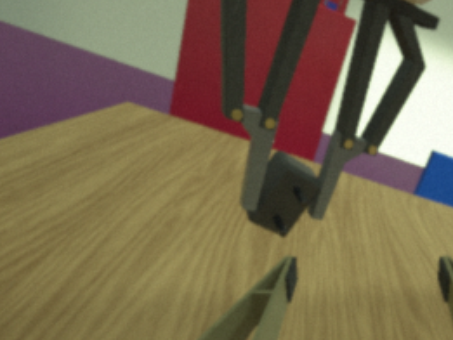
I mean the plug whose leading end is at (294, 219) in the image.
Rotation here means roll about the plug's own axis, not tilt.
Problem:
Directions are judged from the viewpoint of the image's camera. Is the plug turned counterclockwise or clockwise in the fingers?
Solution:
clockwise
